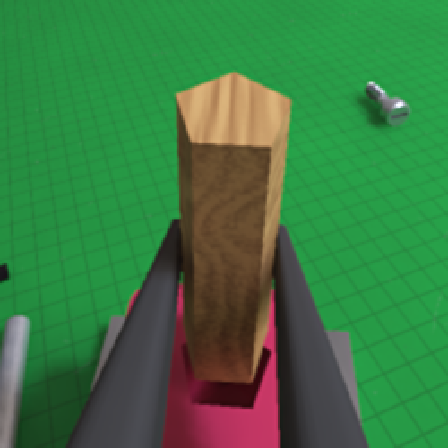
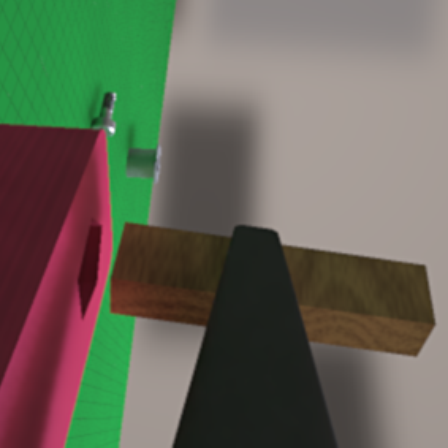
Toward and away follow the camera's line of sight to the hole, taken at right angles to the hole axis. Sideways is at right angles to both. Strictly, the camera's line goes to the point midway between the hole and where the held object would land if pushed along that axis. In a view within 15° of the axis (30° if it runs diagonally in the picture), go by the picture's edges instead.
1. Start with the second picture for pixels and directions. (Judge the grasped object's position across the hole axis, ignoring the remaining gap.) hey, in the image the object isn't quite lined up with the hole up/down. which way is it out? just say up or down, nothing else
up
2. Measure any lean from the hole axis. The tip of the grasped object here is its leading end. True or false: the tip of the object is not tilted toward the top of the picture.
False
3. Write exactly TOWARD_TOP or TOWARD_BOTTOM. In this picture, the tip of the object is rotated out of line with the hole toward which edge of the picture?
TOWARD_TOP
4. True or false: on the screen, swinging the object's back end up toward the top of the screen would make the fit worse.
False
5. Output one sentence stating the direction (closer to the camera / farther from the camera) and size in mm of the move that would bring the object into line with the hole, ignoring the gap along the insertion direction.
Move it 0.7 mm closer to the camera.
